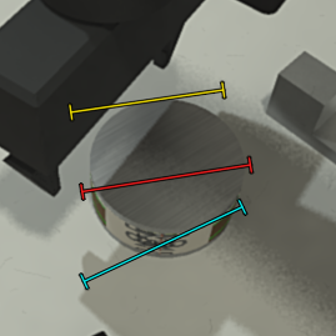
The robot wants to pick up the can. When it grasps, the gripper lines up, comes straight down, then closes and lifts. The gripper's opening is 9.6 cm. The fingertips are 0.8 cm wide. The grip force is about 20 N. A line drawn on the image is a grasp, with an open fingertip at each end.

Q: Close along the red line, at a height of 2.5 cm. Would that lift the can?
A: Yes.
